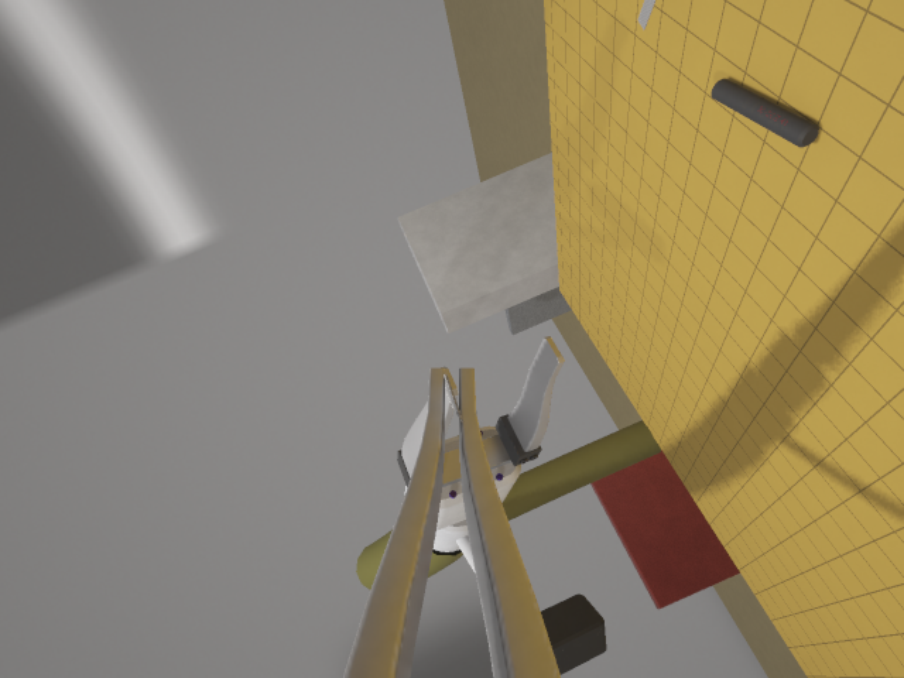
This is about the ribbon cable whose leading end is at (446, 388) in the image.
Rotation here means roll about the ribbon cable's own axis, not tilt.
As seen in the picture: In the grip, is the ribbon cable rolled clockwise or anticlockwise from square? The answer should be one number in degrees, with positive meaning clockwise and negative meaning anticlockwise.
-20
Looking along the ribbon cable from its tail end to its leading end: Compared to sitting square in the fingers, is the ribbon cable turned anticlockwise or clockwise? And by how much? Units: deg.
anticlockwise, 20°
